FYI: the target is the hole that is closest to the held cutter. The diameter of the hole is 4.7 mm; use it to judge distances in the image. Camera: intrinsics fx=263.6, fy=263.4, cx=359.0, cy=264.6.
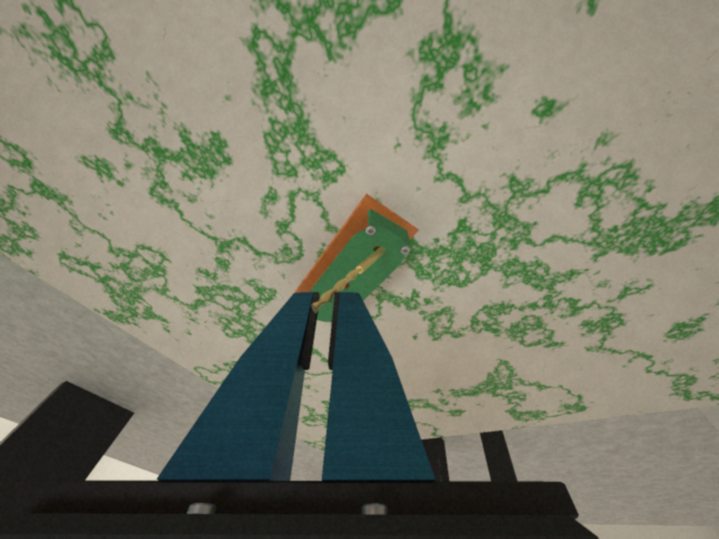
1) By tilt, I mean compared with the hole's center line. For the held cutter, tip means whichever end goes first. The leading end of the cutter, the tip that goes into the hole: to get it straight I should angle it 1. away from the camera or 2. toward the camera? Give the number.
2

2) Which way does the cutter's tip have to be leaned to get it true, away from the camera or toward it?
Toward

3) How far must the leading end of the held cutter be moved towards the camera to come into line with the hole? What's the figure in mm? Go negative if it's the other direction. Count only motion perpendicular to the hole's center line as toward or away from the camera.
0.0

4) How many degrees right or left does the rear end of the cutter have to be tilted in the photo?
25° right.

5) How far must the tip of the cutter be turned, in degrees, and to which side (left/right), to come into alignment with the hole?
25 degrees, left

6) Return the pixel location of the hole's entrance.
(377, 249)

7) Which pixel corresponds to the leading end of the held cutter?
(382, 249)

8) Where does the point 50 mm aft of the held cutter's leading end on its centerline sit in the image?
(339, 287)

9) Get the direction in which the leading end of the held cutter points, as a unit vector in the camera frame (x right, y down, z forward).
[0.45, -0.38, 0.81]

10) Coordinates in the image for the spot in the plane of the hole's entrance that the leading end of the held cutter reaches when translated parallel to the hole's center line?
(382, 248)

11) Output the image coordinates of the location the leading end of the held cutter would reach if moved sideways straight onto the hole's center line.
(377, 250)
